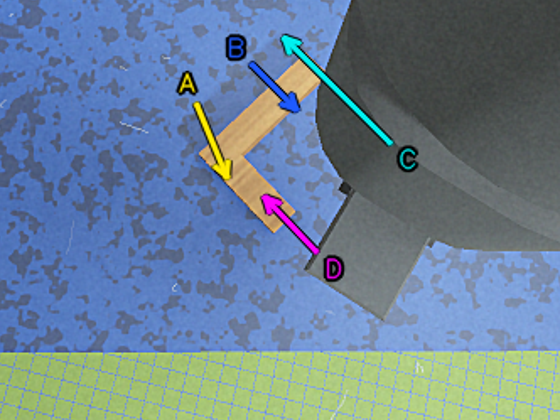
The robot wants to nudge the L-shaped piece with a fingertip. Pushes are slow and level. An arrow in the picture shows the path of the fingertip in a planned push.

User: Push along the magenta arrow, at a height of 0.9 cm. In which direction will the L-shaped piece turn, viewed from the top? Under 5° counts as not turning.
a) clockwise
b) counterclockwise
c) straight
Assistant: a
